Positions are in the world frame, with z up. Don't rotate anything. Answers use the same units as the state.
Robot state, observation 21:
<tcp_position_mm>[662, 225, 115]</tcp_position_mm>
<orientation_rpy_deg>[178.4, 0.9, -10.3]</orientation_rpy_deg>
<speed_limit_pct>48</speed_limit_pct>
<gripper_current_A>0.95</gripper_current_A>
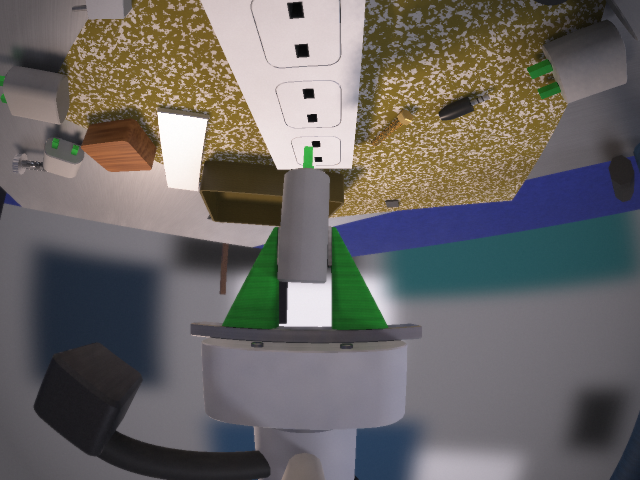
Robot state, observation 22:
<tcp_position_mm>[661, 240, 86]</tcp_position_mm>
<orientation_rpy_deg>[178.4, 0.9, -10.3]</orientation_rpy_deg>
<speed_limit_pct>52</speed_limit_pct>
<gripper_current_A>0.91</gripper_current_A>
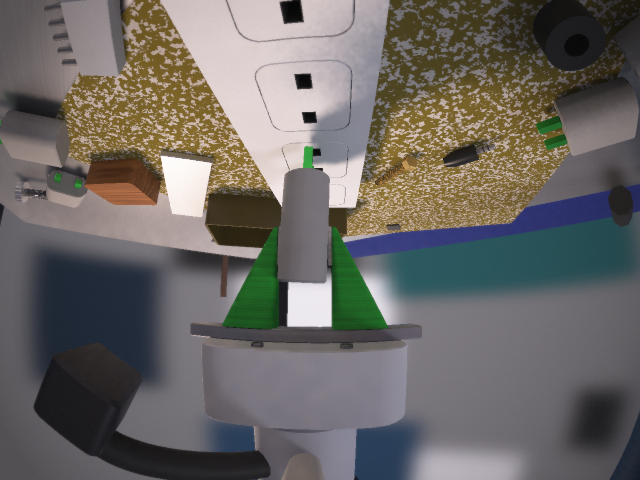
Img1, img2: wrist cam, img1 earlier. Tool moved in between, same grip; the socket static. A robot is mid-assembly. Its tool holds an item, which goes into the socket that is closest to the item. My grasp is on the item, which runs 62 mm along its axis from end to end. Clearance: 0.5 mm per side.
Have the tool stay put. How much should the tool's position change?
[0, 0, 0]
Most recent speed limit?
52%
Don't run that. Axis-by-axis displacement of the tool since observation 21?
[-1, 15, -29]
